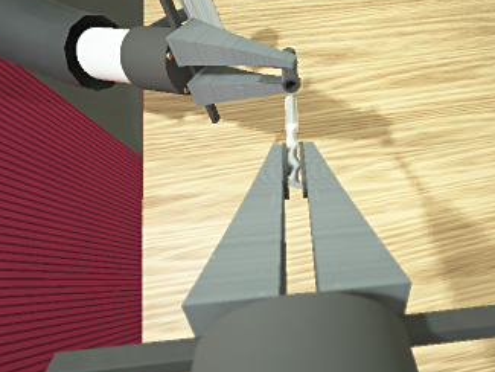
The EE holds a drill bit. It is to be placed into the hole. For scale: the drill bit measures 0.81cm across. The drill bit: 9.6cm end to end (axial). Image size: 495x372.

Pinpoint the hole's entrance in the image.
(290, 85)

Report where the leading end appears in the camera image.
(290, 100)

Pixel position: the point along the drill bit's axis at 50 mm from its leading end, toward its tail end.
(292, 135)

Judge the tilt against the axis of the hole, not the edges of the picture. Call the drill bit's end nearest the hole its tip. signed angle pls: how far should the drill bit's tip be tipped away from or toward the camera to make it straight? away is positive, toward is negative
-11°

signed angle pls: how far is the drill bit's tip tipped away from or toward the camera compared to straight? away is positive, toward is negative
+11°

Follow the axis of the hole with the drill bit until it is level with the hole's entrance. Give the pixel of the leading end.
(289, 82)

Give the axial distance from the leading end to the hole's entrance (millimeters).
23.1 mm

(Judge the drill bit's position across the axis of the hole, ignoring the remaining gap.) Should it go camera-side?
No.

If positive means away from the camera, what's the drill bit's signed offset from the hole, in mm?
-2.9 mm

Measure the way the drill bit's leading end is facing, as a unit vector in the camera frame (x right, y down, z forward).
[-0.10, -0.55, 0.83]
